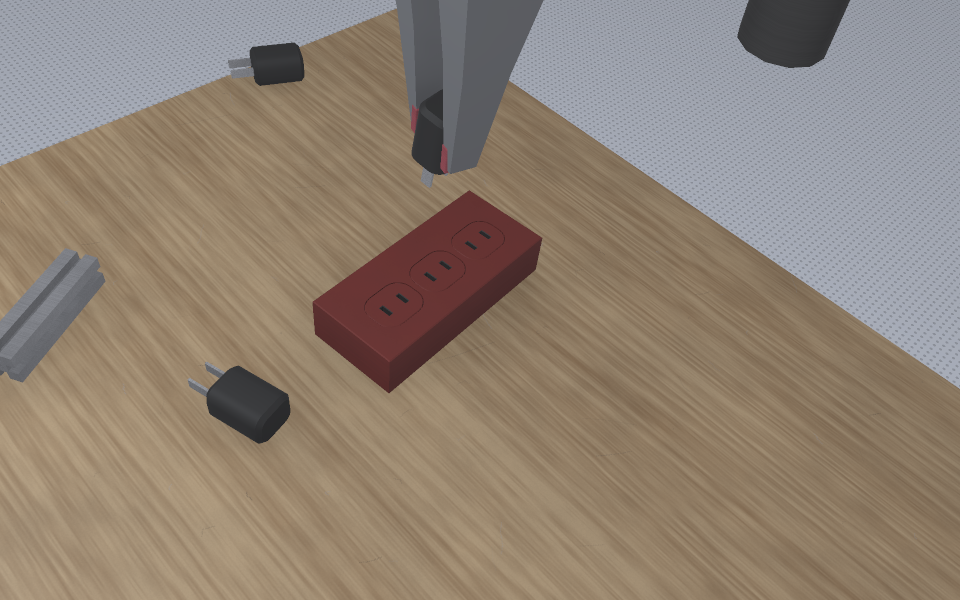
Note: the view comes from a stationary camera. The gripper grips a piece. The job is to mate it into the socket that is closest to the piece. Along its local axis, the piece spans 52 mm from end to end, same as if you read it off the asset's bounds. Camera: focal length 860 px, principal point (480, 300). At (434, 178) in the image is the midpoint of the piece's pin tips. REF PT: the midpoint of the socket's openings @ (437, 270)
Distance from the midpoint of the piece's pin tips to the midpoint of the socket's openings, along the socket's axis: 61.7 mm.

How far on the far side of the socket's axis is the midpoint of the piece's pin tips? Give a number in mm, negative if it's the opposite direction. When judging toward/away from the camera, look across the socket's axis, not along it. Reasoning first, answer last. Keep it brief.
Tip at (434, 178), socket at (437, 270)
Gap along the axis ≈ 61.7 mm
Pushed straight in, it lands at (428, 259)
Its miss has a component of 10.1 px away from the camera
Scale that way ≈ 1.28 px/mm
Offset = 10.1 / 1.28 = 7.9 mm
=> 7.9

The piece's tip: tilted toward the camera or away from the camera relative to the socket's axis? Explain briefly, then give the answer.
If it were straight, the piece would be seen about 49° from end-on
It's seen about 43° from end-on
Its rear end leans 49 - 43 = 6° toward the camera, so its tip points away from the camera
=> away

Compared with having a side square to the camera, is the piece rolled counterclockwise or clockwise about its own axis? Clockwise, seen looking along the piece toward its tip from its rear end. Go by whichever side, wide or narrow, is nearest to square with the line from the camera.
clockwise

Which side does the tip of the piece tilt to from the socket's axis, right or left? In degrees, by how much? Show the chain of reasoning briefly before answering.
Tip at (434, 178)
30 mm back along its center line: (442, 137)
If it were straight, that would be at (437, 132)
The difference has a component of 5.9 px right
At about 2.03 px/mm, that's 5.9 / 2.03 = 2.9 mm
Its rear end leans asin(2.9 / 30) = 6° that way, so its tip points left
=> left, 6°

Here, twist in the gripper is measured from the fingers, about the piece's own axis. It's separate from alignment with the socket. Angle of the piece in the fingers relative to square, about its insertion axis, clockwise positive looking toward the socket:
-22°

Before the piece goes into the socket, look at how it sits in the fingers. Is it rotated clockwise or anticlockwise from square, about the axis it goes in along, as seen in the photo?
It's rotated anticlockwise from square.

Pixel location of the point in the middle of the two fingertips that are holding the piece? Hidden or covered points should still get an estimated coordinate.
(442, 146)

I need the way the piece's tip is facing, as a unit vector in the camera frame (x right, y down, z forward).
[-0.19, 0.55, 0.81]

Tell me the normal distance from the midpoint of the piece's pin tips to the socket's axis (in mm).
9.9 mm
